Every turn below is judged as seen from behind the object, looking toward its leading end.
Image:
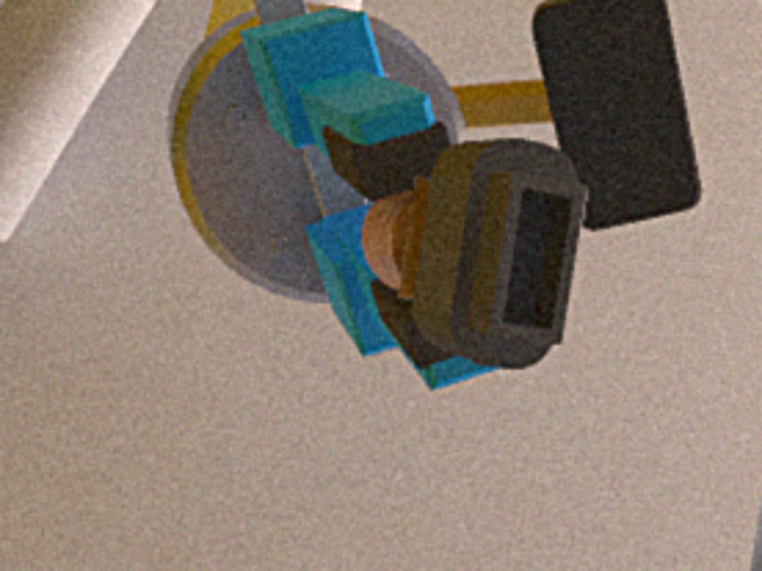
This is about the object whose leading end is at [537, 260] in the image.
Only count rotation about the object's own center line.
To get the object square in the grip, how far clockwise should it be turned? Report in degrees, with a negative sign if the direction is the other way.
+27
